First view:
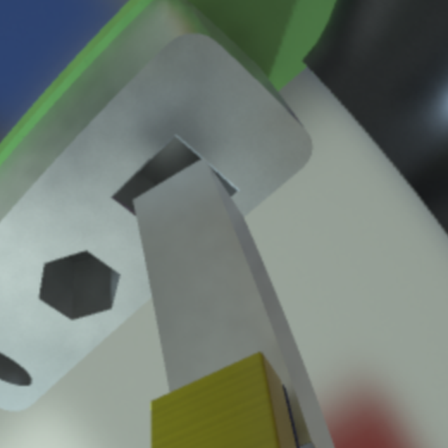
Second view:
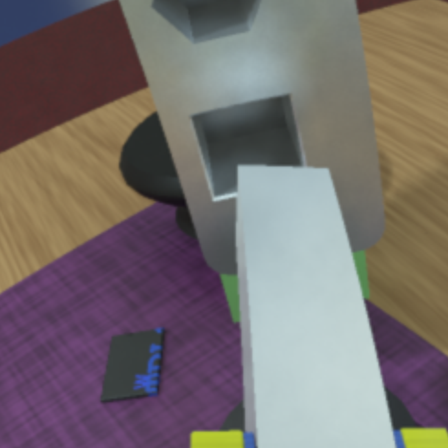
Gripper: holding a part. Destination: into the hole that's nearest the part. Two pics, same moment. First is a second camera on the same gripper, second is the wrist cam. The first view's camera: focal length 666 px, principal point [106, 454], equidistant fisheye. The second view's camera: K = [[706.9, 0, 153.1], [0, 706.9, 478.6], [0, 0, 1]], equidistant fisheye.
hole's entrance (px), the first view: [176, 193]
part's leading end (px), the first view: [189, 207]
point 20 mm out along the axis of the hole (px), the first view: [184, 228]
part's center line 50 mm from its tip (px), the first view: [229, 335]
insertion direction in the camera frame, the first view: [-0.01, -0.76, 0.65]
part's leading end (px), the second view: [280, 203]
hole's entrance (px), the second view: [251, 148]
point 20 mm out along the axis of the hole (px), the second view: [260, 185]
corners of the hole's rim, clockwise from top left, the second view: [190, 117], [290, 95], [306, 179], [214, 198]
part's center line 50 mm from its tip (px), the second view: [302, 349]
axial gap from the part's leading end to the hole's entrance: 21 mm
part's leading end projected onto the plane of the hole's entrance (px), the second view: [269, 163]
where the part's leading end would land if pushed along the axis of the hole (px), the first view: [180, 173]

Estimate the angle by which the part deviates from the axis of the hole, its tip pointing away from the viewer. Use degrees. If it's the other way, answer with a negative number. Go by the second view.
-1

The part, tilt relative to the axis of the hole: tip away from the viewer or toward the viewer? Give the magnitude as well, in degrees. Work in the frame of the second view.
toward, 1°

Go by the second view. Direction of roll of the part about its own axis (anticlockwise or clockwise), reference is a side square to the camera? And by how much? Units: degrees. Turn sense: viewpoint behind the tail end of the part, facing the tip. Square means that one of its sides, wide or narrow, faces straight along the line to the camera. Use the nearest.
clockwise, 11°

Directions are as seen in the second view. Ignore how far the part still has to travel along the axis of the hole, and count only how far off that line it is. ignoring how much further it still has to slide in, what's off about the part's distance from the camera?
it's too far

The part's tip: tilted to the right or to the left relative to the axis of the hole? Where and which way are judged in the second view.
right

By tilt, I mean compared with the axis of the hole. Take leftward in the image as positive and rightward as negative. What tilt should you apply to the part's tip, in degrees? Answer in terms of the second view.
3°

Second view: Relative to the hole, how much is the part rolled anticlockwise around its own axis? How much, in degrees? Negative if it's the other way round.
-14

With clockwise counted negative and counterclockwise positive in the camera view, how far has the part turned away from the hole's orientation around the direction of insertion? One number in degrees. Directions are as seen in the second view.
-14°
